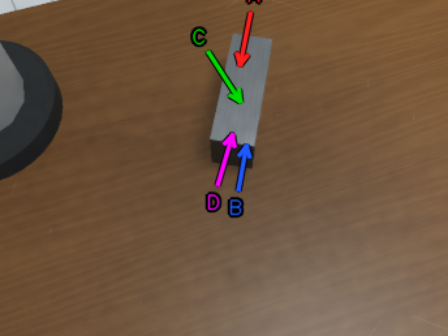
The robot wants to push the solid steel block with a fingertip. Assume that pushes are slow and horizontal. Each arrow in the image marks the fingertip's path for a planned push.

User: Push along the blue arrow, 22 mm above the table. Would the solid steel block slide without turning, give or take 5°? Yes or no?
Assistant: Yes
